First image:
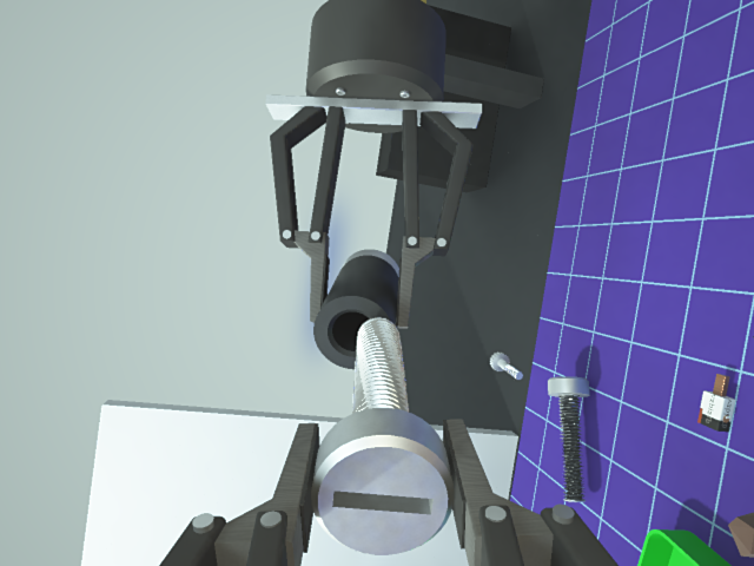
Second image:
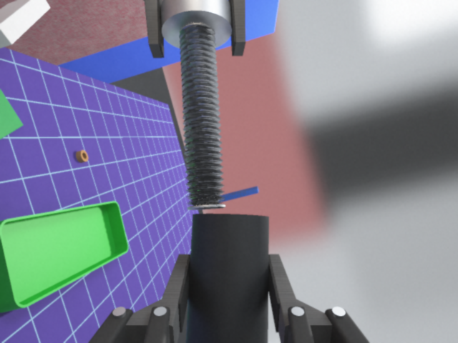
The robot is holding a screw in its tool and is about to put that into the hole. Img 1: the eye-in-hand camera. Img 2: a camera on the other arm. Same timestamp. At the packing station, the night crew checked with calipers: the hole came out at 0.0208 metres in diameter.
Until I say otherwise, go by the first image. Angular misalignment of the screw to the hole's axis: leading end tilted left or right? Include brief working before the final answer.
Leading end at [378, 336]
50 mm back along its center line: [380, 388]
If it were straight, that would be at [367, 393]
The difference has a component of 11.2 px right
At about 2.67 px/mm, that's 11.2 / 2.67 = 4.2 mm
Its tail end leans asin(4.2 / 50) = 5° that way, so its leading end points left
=> left

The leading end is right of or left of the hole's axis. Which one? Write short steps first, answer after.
Leading end at [378, 336], hole at [353, 333]
Gap along the axis ≈ 3.0 mm
Pushed straight in, it lands at [379, 333]
Its miss has a component of 25.3 px right
Scale that way ≈ 2.11 px/mm
Offset = 25.3 / 2.11 = 12.0 mm
=> right

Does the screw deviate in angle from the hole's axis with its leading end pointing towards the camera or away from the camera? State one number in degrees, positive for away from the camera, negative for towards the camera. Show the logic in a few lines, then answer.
Leading end at [378, 336]
50 mm back along its center line: [380, 388]
If it were straight, that would be at [367, 393]
The difference has a component of 7.1 px towards the camera
At about 2.33 px/mm, that's 7.1 / 2.33 = 3.0 mm
Its tail end leans asin(3.0 / 50) = 3° that way, so its leading end points away from the camera
=> 3

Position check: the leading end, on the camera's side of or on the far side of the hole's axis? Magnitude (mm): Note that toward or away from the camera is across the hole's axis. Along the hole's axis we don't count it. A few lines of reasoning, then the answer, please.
The first image: leading end at [378, 336], hole at [353, 333]
The second image: leading end at [206, 208], hole at [230, 215]
Let g be the gap along the axis, d the offset away from the first image's camera, and s the offset to the right in the first image
s ≈ 12.0 mm
In the first image it looks -2.2 mm out along the axis: 0.44 g + 0.9 d - 0.05 s = -2.2
In the second image it looks 3.0 mm out along the axis: 1.0 g - 0.05 d - 0.01 s = 3.0
Solving: g = 3.0 mm, d = -3.2 mm
=> 3.2 mm to the camera's side

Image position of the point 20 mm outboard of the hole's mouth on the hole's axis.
[347, 352]

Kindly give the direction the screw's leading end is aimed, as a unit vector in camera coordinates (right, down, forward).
[-0.01, -0.29, 0.96]

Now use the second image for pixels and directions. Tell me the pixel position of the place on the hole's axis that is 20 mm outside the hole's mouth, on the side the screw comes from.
[232, 176]

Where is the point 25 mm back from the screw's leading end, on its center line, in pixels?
[203, 160]

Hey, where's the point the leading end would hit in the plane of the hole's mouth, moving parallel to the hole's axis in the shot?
[206, 214]

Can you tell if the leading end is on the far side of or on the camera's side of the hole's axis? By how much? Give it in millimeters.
0.4 mm to the camera's side

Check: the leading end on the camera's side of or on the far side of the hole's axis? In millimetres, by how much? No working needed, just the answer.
0.4 mm to the camera's side
